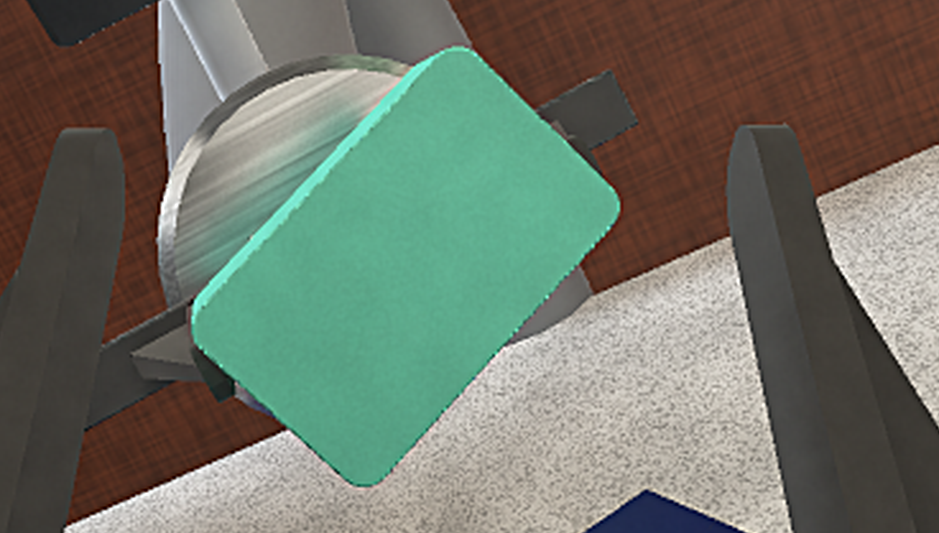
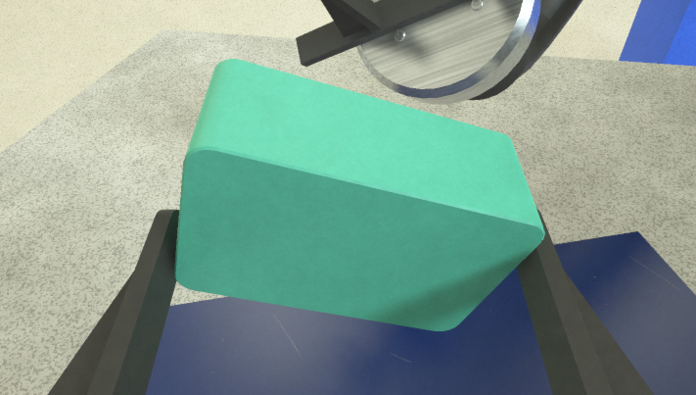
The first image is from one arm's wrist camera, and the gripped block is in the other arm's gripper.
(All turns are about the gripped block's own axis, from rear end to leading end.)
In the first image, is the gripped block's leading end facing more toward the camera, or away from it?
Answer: toward
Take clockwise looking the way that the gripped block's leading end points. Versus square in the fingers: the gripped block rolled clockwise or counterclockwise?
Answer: clockwise
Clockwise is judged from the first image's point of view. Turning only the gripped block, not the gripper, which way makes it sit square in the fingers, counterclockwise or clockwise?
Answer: clockwise
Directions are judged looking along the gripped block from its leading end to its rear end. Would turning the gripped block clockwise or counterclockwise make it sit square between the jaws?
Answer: clockwise
